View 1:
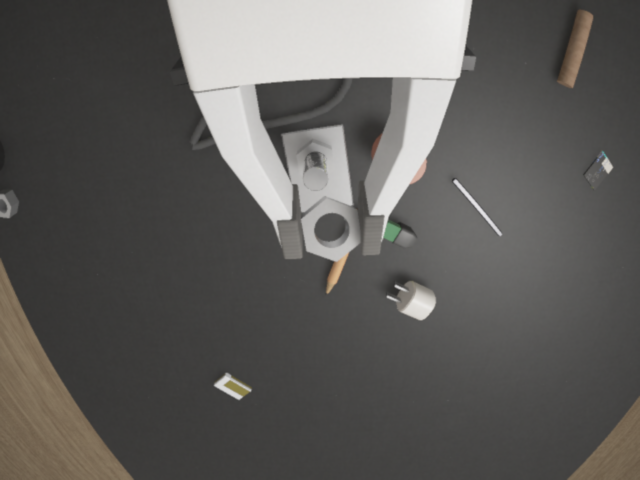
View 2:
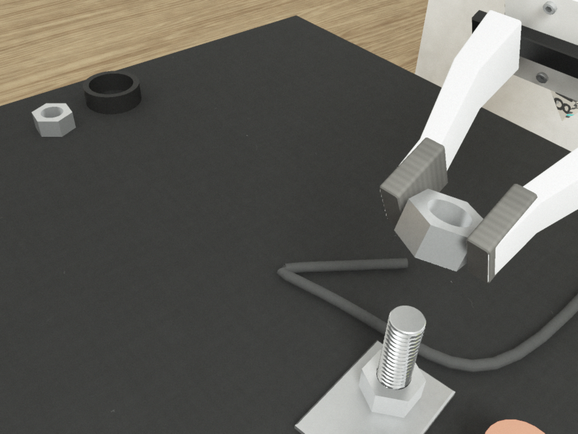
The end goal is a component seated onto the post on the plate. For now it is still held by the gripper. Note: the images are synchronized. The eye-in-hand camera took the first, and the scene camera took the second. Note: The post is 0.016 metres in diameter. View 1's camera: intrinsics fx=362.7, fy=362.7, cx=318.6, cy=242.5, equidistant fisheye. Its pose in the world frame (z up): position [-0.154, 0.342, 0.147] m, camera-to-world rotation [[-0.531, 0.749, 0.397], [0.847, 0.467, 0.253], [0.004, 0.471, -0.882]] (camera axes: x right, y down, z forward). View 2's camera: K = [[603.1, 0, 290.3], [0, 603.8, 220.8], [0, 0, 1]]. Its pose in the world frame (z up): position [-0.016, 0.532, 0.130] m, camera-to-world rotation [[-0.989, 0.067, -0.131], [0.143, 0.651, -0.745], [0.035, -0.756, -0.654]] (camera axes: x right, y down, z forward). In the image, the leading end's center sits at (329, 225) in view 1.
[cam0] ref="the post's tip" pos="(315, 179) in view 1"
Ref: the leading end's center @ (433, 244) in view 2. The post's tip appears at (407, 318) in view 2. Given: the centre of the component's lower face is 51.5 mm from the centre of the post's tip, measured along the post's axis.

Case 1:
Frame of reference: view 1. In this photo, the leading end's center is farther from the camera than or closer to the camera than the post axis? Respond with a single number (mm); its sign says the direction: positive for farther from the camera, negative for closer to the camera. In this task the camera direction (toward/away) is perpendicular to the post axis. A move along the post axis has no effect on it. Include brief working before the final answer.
View 1: leading end at (329, 225), post at (315, 179)
View 2: leading end at (433, 244), post at (407, 318)
Let g be the gap along the axis, d the offset away from view 1's camera, and s the offset to the right in view 1
s ≈ 6.7 mm
In view 1 it looks 22.2 mm out along the axis: 0.31 g + 0.95 d - 0.05 s = 22.2
In view 2 it looks 27.4 mm out along the axis: 0.67 g - 0.65 d - 0.36 s = 27.4
Solving: g = 51.3 mm, d = 7.0 mm
So: 7.0
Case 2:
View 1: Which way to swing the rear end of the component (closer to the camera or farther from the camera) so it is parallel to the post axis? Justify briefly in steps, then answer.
Leading end at (329, 225)
10 mm back along its center line: (331, 229)
If it were straight, that would be at (329, 234)
The difference has a component of 5.3 px closer to the camera
At about 1.94 px/mm, that's 5.3 / 1.94 = 2.7 mm
Its rear end leans asin(2.7 / 10) = 16° that way, so its leading end points farther from the camera
So: farther
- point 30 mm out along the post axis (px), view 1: (315, 197)
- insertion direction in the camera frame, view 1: [0.00, -0.47, 0.88]
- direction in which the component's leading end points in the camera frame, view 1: [-0.06, -0.21, 0.98]
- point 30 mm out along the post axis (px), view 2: (420, 268)
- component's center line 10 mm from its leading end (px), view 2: (445, 221)
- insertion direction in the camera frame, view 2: [-0.04, 0.76, 0.65]
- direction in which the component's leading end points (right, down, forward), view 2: [-0.28, 0.80, 0.52]
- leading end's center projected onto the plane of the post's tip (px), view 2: (409, 337)
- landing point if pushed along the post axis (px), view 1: (326, 189)
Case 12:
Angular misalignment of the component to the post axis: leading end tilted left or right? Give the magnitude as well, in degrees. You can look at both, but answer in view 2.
left, 11°
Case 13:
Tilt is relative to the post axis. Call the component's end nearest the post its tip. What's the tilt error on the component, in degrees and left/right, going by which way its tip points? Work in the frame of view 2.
11° left
